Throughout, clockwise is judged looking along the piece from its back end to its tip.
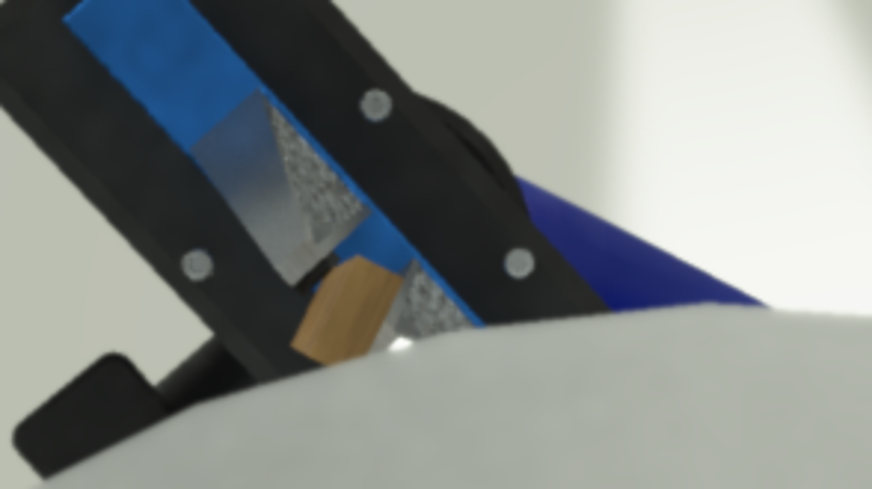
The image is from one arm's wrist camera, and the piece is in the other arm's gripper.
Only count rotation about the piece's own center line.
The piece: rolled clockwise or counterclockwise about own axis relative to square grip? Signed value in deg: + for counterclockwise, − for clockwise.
-22
